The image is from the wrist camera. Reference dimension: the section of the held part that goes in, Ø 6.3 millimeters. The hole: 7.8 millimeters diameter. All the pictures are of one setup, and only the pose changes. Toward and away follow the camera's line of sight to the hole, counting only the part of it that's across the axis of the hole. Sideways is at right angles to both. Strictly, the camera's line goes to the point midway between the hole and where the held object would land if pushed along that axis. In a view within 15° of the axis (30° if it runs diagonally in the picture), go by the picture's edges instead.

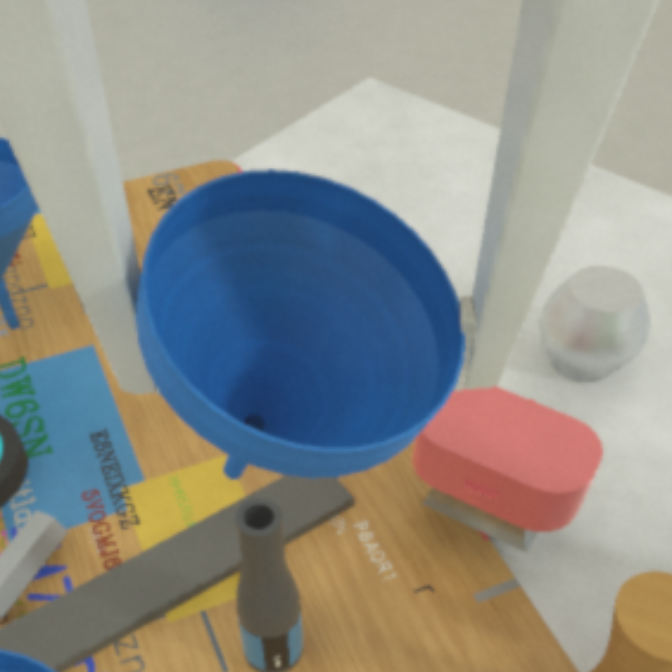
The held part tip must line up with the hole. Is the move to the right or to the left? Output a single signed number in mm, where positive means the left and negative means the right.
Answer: -5.0
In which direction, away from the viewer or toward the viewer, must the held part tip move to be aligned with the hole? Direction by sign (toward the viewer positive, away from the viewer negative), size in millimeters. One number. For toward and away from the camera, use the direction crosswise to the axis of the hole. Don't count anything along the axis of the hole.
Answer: +11.7
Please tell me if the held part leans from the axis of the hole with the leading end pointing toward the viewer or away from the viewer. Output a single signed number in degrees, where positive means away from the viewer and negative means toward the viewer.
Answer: +15.6
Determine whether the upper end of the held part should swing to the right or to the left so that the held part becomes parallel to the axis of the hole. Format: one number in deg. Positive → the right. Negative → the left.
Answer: -14.9
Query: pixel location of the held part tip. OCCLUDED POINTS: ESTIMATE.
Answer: [233, 470]
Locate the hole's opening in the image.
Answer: [258, 516]
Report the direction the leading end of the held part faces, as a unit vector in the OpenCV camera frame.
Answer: [-0.28, 0.38, 0.88]

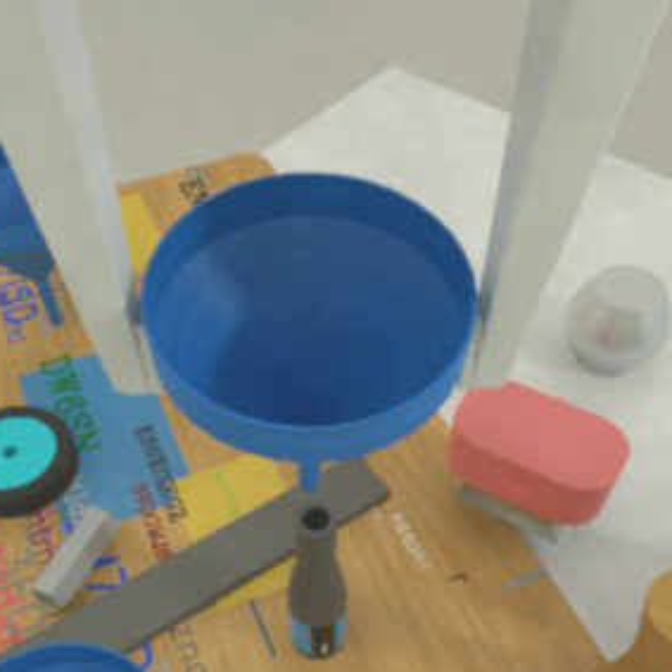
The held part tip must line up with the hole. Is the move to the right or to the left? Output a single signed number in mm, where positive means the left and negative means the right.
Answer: -1.4
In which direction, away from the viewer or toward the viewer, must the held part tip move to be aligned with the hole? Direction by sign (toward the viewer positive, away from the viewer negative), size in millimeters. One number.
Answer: -0.5
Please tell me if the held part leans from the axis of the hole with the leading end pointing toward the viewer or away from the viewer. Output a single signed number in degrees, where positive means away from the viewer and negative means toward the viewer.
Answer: +6.9
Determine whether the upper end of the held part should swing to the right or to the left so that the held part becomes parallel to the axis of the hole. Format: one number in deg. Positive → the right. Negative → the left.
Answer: -1.0
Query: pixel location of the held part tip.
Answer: [309, 484]
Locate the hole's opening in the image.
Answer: [315, 518]
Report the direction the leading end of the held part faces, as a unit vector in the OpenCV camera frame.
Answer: [0.00, 0.46, 0.89]

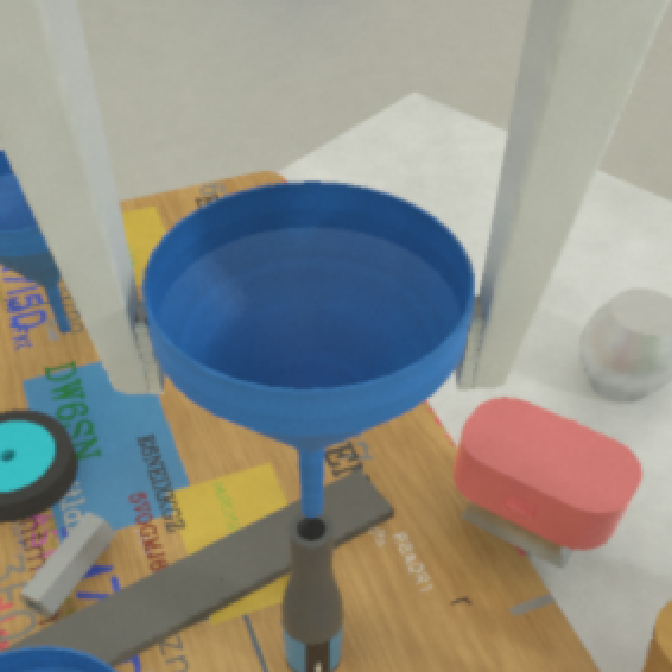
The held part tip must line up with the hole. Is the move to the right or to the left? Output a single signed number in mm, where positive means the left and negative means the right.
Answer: +0.2
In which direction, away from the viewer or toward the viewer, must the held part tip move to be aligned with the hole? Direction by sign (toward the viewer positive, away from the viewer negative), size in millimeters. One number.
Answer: -1.4
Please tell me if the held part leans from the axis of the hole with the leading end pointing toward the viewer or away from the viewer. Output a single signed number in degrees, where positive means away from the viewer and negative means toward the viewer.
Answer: 0.0
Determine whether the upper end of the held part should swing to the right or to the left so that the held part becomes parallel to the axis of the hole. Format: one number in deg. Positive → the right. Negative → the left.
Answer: 0.0
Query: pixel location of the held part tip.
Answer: [311, 509]
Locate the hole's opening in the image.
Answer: [311, 528]
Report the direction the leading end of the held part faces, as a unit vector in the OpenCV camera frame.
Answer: [0.01, 0.59, 0.81]

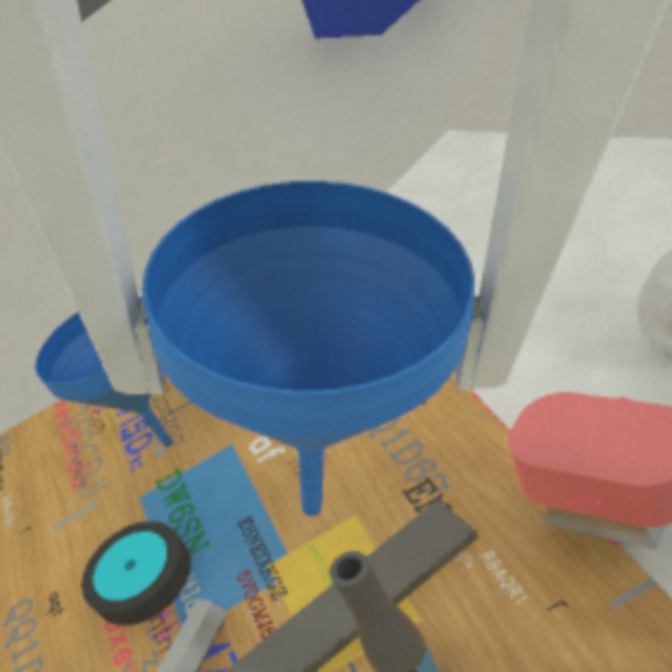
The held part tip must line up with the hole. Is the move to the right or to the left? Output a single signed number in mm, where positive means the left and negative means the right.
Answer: -0.6
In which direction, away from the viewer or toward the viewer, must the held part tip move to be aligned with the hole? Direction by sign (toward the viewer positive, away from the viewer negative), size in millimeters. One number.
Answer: -1.3
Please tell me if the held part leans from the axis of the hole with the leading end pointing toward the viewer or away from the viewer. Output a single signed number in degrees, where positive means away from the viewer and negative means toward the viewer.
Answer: +12.3
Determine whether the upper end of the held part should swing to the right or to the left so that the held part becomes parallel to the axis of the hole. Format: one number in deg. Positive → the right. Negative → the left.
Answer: -16.8
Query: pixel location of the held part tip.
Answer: [311, 508]
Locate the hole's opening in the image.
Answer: [348, 568]
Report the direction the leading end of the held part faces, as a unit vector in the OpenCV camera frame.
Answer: [0.01, 0.59, 0.81]
